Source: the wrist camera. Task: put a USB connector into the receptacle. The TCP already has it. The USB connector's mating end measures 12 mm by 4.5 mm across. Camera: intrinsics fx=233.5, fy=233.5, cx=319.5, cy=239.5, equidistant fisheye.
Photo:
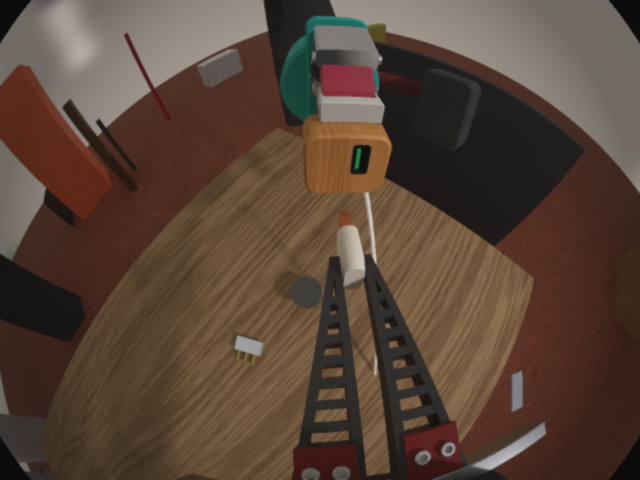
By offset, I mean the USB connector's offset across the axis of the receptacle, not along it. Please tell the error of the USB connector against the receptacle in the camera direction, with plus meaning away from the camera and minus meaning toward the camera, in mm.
+28.9 mm
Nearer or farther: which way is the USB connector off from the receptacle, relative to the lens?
Farther
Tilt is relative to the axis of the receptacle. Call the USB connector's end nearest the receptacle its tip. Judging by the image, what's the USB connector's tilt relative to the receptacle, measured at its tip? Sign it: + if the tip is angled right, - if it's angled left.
-3°
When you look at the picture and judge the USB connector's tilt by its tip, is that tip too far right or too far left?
The tip is too far left.
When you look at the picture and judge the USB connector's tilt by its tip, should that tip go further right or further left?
The tip should go further right.
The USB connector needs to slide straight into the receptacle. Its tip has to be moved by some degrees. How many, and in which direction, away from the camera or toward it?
8 degrees, toward the camera.
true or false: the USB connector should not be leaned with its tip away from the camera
true
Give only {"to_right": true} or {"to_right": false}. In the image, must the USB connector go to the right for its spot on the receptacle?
{"to_right": true}
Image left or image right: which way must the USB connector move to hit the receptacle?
Image right
